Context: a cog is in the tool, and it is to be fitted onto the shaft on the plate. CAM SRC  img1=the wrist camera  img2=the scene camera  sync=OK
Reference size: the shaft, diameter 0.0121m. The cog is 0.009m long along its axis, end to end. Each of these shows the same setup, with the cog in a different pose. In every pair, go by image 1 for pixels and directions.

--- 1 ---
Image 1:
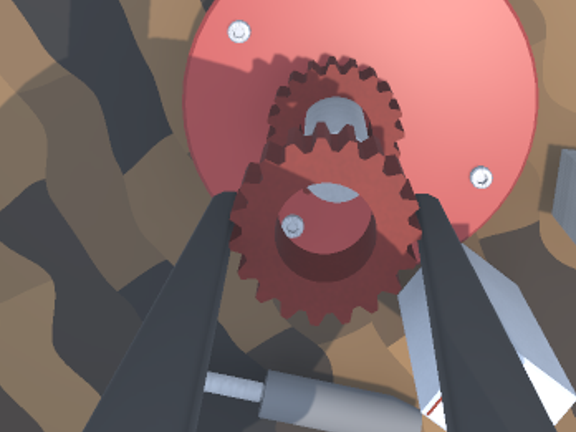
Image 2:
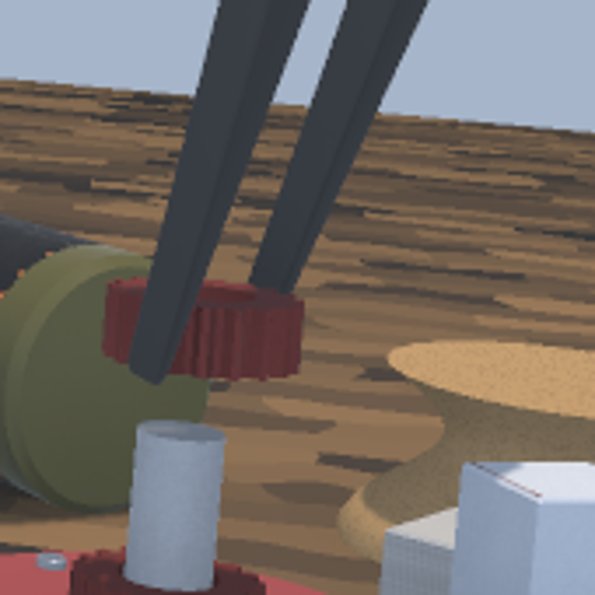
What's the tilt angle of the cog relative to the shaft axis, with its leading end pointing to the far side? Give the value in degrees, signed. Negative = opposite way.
1
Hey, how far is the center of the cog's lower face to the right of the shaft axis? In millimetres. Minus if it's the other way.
-2.1
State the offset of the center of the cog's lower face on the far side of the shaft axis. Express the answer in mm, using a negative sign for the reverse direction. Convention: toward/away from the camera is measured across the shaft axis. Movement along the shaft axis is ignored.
2.7
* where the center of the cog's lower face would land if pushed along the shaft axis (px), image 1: (324, 183)

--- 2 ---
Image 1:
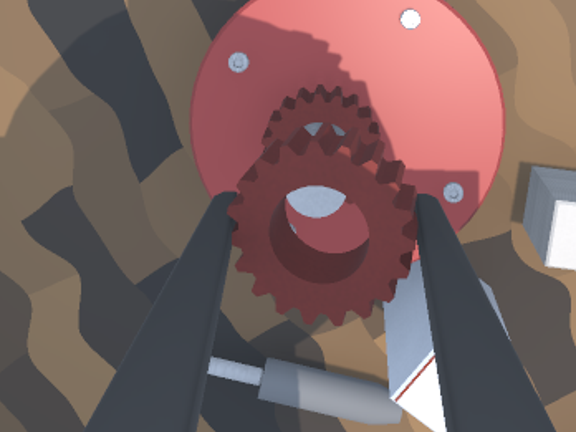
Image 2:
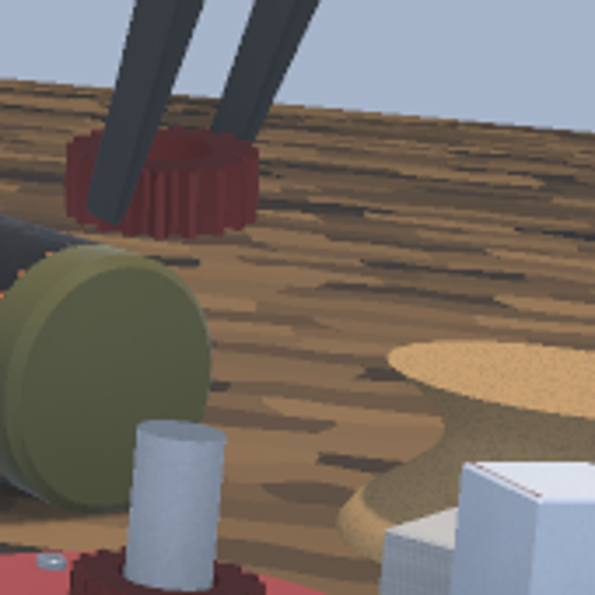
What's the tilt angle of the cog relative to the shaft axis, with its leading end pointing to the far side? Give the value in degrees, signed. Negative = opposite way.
-1
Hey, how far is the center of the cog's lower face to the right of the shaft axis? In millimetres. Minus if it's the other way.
2.9
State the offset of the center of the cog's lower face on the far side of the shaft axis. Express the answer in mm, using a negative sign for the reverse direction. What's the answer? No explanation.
-8.4
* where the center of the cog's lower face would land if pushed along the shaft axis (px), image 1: (336, 147)

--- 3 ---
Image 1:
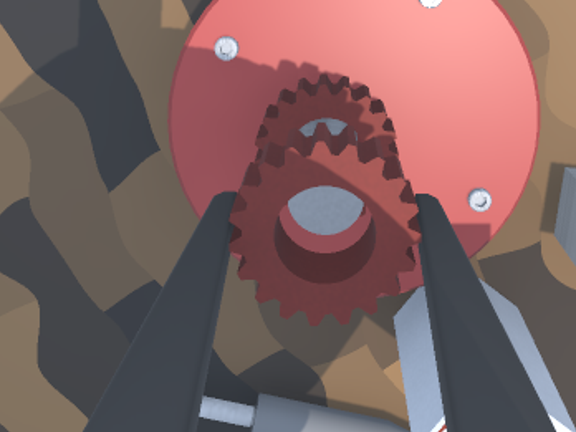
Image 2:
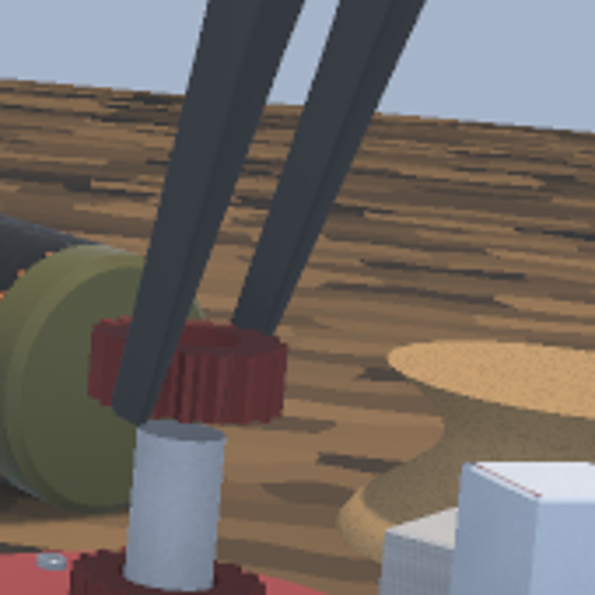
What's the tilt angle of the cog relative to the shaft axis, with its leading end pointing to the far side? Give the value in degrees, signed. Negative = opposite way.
0
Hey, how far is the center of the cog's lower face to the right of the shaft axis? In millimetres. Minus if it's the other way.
0.0
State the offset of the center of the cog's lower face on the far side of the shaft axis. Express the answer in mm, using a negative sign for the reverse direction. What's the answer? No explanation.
0.0
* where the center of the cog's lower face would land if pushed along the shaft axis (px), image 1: (325, 198)
